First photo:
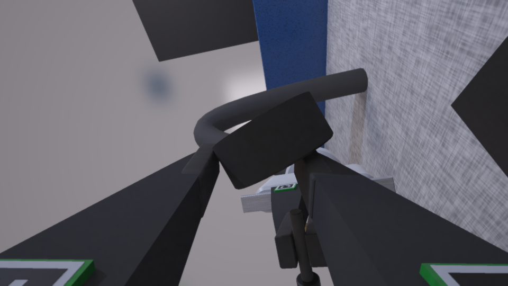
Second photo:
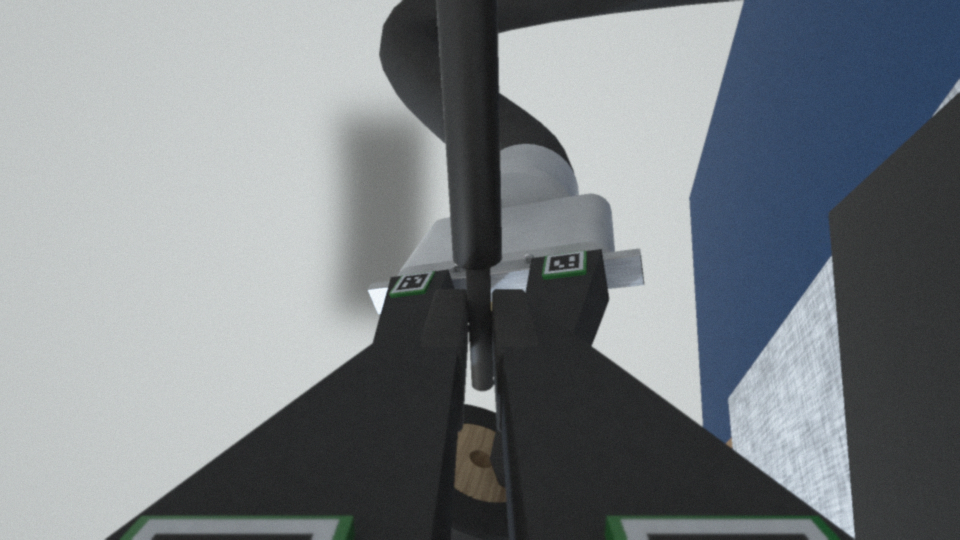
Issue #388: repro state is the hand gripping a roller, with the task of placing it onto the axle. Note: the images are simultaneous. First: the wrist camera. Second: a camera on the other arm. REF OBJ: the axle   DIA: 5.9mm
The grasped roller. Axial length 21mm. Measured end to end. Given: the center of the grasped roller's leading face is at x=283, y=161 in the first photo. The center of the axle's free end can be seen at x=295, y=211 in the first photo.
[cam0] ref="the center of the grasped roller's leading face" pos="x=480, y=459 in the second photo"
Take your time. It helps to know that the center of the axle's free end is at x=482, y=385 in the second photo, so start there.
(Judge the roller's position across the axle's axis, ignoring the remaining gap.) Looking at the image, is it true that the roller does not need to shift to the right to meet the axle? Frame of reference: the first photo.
No
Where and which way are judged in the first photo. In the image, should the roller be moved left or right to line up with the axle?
Right
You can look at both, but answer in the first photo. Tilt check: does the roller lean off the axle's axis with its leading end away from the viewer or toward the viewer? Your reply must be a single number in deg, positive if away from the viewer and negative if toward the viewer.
-9
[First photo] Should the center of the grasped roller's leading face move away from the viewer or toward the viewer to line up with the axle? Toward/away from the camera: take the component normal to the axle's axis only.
Toward
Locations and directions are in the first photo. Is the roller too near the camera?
No
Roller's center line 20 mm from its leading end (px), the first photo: x=261, y=123
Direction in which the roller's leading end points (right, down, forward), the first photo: [0.50, 0.87, -0.02]
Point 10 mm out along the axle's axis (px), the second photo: x=483, y=415
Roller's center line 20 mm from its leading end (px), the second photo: x=459, y=511
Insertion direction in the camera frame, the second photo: [-0.04, -0.91, -0.41]
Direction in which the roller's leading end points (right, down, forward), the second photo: [0.32, -0.90, -0.30]
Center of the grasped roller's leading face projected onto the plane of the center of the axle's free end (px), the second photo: x=477, y=390
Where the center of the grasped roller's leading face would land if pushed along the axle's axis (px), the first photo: x=292, y=209
